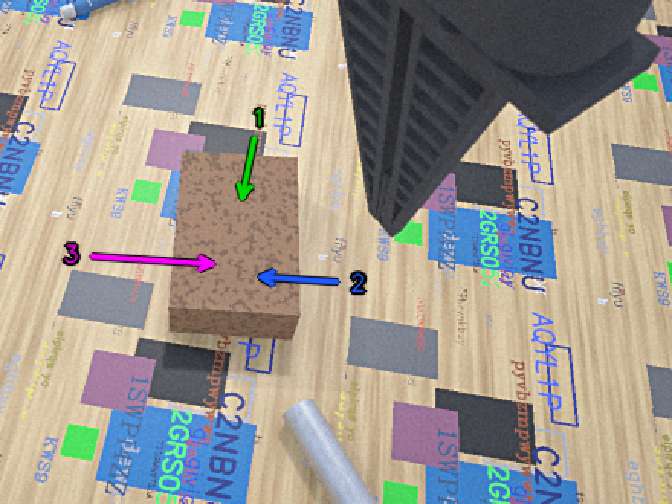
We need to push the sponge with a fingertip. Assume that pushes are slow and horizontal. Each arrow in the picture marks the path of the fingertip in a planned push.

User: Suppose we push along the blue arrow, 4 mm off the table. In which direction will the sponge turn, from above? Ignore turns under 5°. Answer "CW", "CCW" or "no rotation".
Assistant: CW
